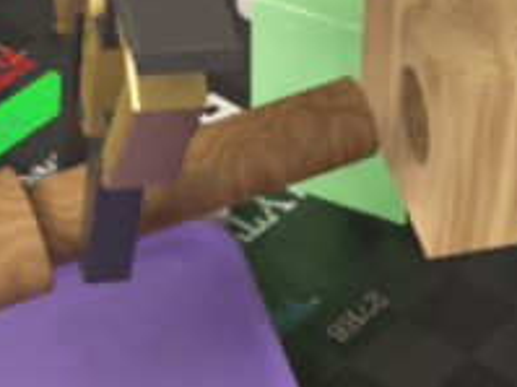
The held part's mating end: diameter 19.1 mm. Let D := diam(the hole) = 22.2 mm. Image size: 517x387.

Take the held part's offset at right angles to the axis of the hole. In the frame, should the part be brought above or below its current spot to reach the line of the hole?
Below
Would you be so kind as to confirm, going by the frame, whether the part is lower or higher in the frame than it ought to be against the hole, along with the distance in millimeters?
Higher, 2.1 mm
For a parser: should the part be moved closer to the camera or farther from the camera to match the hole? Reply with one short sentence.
It should be moved farther from the camera.
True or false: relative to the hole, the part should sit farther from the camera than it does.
True
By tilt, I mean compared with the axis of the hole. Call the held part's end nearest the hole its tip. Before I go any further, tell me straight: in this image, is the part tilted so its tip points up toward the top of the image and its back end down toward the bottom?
Yes
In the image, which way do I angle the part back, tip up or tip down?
Tip down
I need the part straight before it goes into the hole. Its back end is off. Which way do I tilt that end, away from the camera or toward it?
Away from the camera.
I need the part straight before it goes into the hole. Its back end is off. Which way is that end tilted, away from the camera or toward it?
Toward the camera.
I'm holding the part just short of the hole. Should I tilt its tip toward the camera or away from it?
Toward the camera.
